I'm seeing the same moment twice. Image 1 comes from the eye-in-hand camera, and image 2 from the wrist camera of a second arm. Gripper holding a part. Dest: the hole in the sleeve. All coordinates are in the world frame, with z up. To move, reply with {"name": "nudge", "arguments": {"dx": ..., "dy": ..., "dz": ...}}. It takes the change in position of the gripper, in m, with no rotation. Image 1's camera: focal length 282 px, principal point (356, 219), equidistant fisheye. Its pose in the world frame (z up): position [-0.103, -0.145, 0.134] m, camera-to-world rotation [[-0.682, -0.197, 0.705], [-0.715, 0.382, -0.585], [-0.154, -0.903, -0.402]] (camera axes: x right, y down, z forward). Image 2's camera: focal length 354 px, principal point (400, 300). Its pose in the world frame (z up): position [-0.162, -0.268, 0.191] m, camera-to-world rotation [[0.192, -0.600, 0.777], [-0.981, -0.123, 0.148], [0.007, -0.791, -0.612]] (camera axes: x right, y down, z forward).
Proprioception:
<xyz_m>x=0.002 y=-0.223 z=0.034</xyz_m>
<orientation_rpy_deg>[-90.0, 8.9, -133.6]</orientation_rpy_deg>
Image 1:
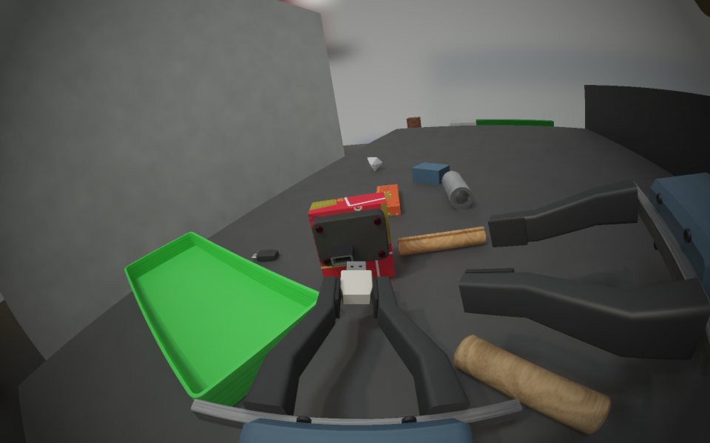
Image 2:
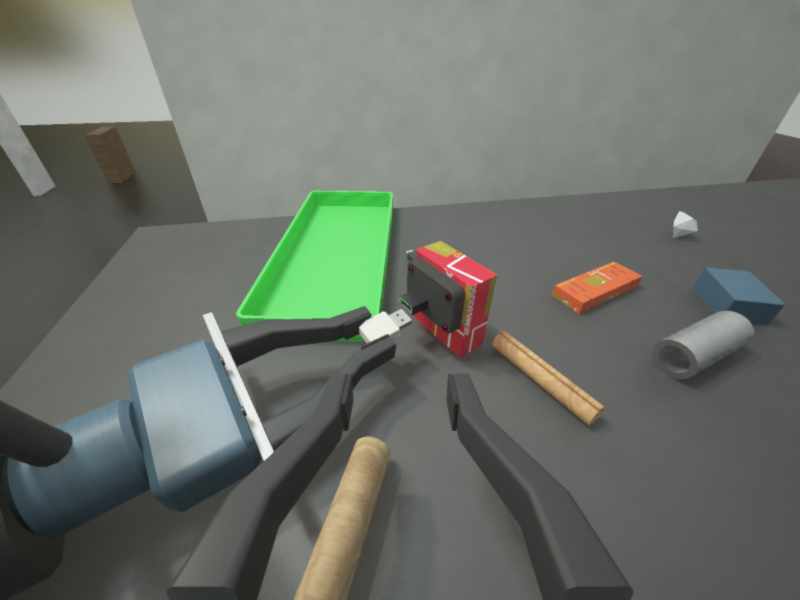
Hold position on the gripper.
{"name": "nudge", "arguments": {"dx": 0.000, "dy": 0.000, "dz": 0.000}}
